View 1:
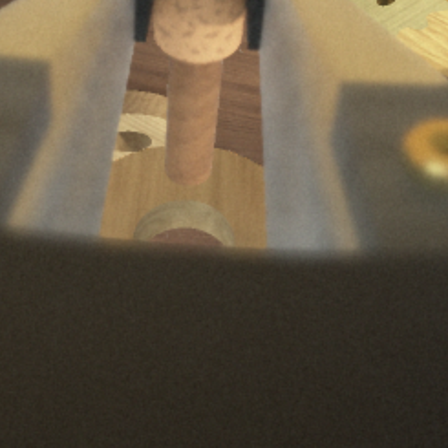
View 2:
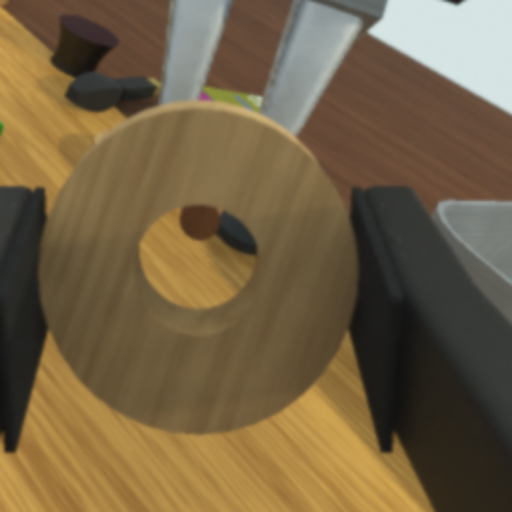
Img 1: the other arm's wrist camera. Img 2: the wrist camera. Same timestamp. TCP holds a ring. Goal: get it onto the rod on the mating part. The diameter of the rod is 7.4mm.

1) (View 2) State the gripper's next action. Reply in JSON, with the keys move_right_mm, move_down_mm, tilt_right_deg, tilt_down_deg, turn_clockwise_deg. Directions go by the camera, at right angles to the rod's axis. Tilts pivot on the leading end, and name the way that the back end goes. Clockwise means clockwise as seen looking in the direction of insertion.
{"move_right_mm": -0.2, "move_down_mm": 0.0, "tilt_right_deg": -1, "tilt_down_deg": -4, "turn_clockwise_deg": 0}
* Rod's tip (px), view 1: (188, 167)
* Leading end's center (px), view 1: (183, 241)
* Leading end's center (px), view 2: (198, 248)
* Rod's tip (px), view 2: (199, 219)
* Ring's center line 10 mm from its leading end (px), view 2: (198, 269)
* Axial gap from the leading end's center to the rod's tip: 21.2 mm
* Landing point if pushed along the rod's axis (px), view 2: (200, 219)
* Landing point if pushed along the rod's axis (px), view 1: (189, 168)
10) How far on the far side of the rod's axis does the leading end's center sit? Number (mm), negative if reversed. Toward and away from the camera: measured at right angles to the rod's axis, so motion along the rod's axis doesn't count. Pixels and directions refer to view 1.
-0.1
